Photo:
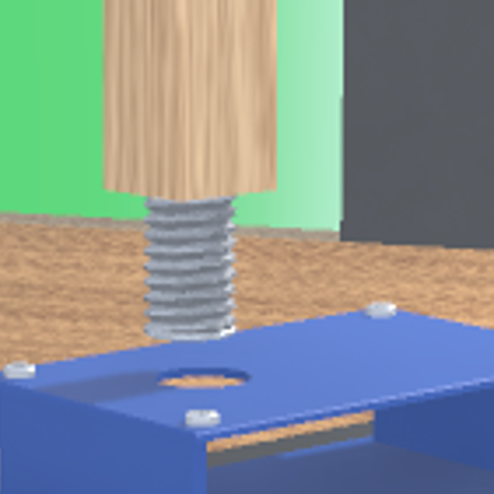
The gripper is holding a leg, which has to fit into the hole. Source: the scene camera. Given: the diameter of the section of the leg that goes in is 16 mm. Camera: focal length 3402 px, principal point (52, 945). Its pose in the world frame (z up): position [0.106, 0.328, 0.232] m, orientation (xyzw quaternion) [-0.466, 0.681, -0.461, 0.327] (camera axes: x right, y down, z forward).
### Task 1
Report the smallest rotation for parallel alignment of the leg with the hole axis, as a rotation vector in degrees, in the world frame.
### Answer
[-1, -1, 0]
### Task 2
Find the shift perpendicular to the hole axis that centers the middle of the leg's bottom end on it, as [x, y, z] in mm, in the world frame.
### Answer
[-3.4, -0.8, 0.0]
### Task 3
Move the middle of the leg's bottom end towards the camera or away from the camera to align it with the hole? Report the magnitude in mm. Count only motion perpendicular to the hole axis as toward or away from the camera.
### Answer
Unclear from this view: somewhere between 13.0 mm towards and 0.0 mm. A closer look or another angle would help.
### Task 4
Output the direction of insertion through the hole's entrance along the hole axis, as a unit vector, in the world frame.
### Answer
[0.00, 0.00, -1.00]
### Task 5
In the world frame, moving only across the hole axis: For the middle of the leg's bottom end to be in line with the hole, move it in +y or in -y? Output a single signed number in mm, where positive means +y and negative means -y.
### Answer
-0.8
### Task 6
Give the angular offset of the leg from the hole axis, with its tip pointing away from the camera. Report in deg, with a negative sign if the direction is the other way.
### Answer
-1
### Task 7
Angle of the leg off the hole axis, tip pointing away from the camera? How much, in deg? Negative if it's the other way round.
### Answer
-1
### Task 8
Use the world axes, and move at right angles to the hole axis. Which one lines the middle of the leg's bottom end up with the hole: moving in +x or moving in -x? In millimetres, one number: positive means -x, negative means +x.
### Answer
3.4
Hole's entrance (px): (202, 377)
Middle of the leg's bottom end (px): (189, 333)
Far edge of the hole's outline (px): (202, 367)
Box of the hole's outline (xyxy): [153, 367, 251, 387]
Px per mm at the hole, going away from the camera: 1.2
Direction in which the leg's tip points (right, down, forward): [0.01, 0.94, 0.34]
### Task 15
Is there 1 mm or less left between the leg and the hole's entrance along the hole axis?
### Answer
No
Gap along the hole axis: 6.7 mm
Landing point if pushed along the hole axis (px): (190, 373)
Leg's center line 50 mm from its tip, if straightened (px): (189, 26)
